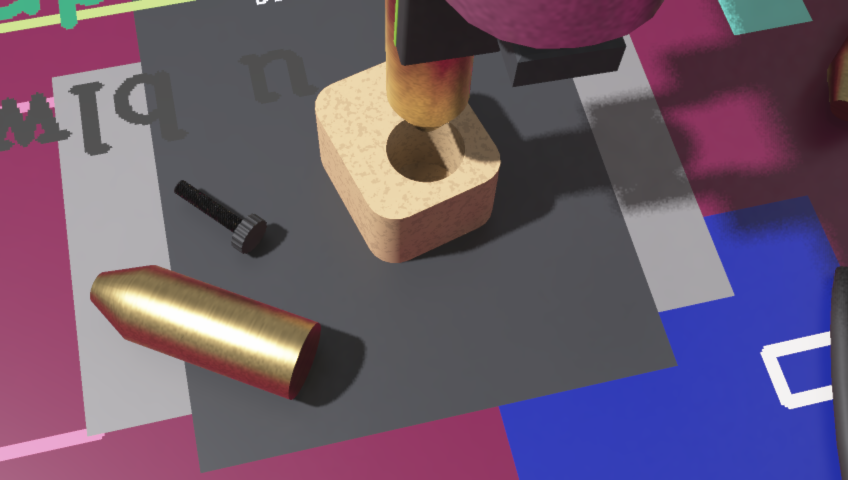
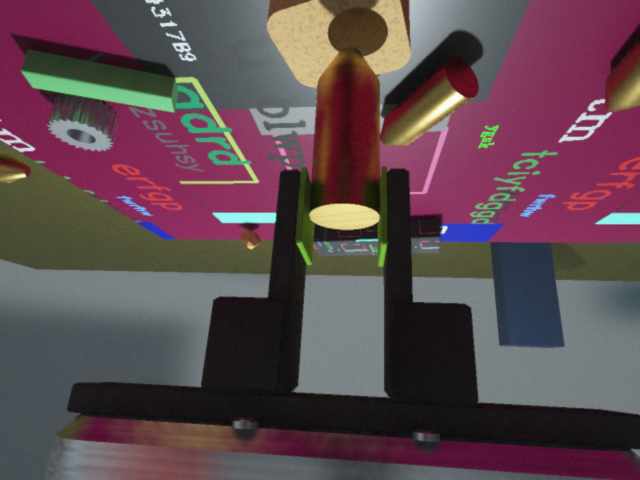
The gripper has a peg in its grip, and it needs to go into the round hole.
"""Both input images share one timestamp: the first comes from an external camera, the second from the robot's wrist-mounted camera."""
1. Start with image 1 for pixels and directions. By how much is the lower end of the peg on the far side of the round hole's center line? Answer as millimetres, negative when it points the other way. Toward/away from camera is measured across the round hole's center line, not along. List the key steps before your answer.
Image 1: tip at (426, 118), round hole at (425, 148)
Image 2: tip at (349, 57), round hole at (357, 34)
Let g be the gap along the axis, d the offset away from image 1's camera, and s the offset to the right in image 1
s ≈ -0.1 mm
In image 1 it looks 6.7 mm out along the axis: 0.53 g + 0.85 d = 6.7
In image 2 it looks 6.0 mm out along the axis: 0.69 g - 0.16 d - 0.7 s = 6.0
Solving: g = 9.1 mm, d = 2.2 mm
Answer: 2.2
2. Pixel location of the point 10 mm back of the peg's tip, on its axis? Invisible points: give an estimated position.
(427, 92)
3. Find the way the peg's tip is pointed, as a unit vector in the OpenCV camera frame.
[-0.03, 0.46, 0.89]
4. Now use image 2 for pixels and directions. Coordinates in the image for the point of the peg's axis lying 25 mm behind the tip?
(347, 129)
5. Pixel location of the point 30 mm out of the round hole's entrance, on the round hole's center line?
(355, 118)
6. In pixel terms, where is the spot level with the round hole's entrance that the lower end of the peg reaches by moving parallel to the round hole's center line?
(350, 32)
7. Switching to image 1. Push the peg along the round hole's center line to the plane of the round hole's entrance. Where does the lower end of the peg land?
(425, 139)
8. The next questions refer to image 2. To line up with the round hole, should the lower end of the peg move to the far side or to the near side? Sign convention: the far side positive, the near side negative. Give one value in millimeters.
0.4
